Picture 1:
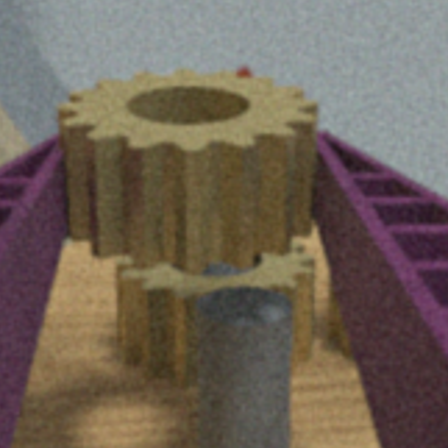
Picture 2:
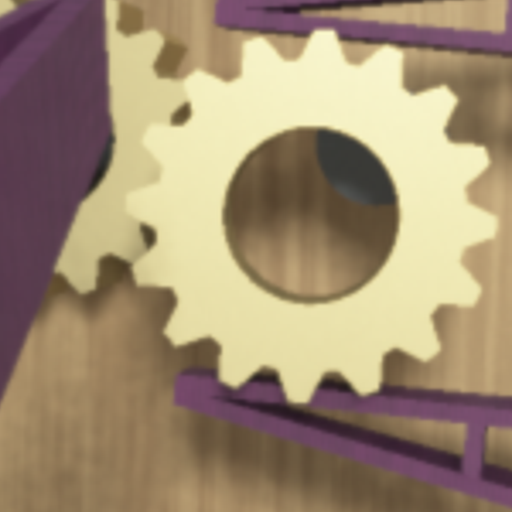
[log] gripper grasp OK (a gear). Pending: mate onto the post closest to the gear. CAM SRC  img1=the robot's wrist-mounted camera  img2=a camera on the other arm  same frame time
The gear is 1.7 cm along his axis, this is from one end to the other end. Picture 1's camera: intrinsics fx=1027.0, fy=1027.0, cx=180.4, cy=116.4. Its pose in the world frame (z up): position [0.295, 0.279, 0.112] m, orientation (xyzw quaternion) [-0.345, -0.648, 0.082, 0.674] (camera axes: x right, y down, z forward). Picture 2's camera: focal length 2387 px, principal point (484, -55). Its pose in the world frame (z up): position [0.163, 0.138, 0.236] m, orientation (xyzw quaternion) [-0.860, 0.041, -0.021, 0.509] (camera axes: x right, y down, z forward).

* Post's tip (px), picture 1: (244, 304)
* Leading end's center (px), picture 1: (188, 216)
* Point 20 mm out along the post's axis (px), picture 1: (244, 168)
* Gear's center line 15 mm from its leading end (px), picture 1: (188, 117)
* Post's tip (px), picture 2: (376, 143)
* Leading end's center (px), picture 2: (315, 211)
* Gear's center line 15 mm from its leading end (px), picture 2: (312, 214)
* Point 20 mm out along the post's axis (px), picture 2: (361, 141)
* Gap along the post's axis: 11.5 mm
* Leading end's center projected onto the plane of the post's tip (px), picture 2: (326, 210)
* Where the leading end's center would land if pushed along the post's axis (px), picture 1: (189, 291)
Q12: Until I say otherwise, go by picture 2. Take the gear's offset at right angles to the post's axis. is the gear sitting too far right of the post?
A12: no
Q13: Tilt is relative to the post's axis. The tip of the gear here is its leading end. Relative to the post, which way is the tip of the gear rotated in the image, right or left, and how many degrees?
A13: Left, 5 degrees
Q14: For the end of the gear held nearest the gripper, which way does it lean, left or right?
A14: right
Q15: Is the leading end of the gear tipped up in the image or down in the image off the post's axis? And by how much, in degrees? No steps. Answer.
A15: 0 degrees
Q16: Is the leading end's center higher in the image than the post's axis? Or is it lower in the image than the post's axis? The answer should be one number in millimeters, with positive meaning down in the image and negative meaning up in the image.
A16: 7.2
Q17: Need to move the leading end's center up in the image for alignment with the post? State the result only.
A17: Yes
